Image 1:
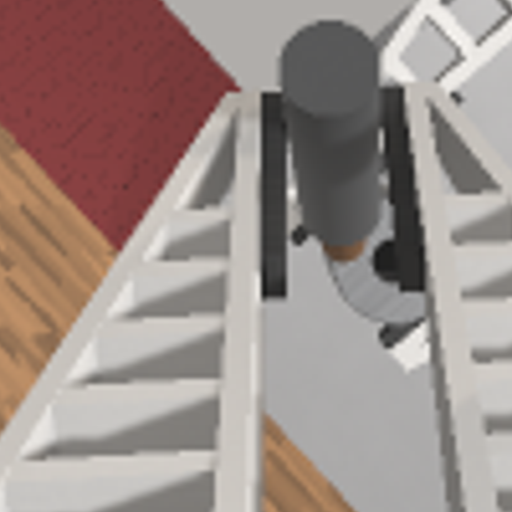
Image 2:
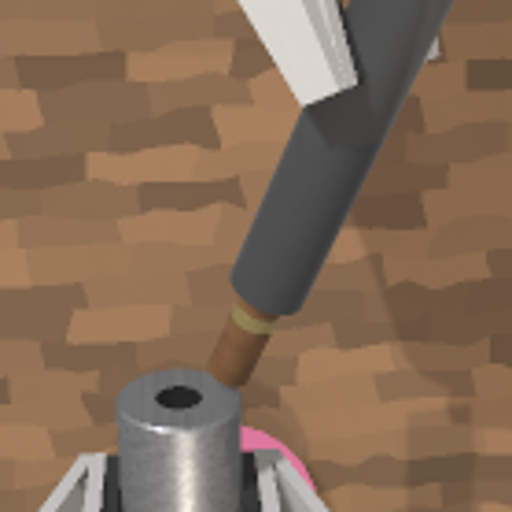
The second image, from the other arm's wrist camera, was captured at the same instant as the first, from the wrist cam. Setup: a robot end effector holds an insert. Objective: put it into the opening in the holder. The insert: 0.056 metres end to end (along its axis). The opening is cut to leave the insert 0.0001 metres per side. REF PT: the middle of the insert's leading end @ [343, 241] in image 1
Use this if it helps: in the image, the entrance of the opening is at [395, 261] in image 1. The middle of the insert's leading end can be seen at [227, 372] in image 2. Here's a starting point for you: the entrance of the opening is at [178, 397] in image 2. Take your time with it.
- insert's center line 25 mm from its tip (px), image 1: [338, 175]
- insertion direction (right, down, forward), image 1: [-0.07, -0.02, 1.00]
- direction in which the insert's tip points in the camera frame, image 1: [0.01, 0.36, 0.93]
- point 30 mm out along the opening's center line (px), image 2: [173, 167]
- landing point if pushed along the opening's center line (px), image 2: [227, 384]
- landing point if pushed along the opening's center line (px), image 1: [342, 239]

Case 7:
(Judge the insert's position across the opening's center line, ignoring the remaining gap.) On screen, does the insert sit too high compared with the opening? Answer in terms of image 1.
Yes

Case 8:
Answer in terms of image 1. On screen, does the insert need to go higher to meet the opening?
No

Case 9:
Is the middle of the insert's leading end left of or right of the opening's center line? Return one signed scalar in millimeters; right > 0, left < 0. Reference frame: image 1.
-6.6

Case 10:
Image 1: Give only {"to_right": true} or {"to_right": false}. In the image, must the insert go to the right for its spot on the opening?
{"to_right": true}

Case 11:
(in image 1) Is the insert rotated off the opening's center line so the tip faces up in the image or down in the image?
down

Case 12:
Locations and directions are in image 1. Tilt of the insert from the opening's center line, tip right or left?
right

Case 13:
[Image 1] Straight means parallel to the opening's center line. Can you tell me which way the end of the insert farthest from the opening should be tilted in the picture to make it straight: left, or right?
Right

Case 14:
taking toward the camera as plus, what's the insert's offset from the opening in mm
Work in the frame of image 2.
-3.3 mm
